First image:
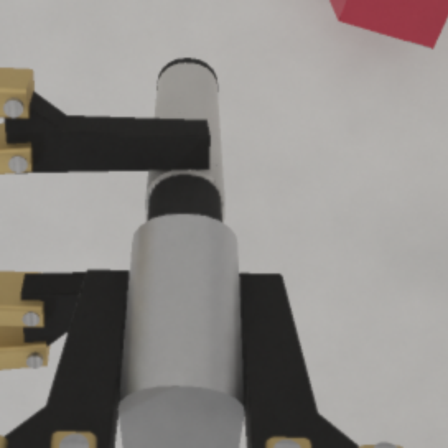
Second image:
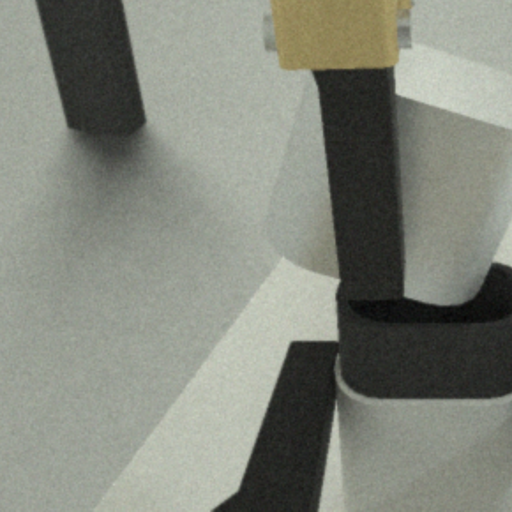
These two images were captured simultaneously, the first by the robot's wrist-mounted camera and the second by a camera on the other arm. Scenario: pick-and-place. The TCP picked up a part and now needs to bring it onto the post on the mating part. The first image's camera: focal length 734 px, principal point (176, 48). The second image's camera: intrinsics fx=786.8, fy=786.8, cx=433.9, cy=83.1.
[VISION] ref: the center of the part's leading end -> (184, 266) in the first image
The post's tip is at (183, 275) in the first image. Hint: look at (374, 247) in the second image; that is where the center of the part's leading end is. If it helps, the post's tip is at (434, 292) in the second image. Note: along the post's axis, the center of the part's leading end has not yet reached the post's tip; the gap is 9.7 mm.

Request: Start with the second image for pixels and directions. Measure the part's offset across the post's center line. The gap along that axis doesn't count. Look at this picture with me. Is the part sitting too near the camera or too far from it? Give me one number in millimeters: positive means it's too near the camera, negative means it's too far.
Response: -0.6 mm
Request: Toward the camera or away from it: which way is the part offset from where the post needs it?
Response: Away
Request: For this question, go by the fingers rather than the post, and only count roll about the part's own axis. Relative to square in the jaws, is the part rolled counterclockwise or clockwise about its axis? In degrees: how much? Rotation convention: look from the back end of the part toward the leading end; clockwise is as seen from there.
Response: 0°
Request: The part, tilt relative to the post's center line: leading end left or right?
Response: left
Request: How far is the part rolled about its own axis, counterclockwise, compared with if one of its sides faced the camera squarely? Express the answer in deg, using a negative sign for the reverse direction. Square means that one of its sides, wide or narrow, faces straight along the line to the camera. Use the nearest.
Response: 8
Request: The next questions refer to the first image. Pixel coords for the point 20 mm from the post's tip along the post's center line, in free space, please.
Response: (182, 338)
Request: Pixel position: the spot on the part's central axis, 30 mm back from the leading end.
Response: (181, 406)
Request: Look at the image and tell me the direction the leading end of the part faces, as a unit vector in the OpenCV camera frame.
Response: [0.03, -0.66, 0.75]
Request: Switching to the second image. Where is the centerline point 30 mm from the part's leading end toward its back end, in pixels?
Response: (429, 102)
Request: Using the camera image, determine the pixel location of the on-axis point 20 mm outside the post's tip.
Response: (434, 198)
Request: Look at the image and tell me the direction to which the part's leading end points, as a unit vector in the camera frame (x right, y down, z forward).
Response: [-0.32, 0.86, 0.39]
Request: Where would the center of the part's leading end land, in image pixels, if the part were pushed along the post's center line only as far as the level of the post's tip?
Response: (376, 291)
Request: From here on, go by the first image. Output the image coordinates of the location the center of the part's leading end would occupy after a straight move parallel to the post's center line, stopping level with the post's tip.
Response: (185, 239)
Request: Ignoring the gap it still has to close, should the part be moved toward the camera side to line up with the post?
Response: No
